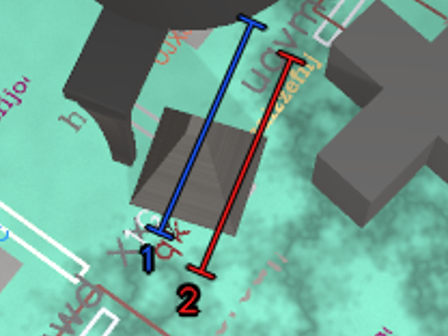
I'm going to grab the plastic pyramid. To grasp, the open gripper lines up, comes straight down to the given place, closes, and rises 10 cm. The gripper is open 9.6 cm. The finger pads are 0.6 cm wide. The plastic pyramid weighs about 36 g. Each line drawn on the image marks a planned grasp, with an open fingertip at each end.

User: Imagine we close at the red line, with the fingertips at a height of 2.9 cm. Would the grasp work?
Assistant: No
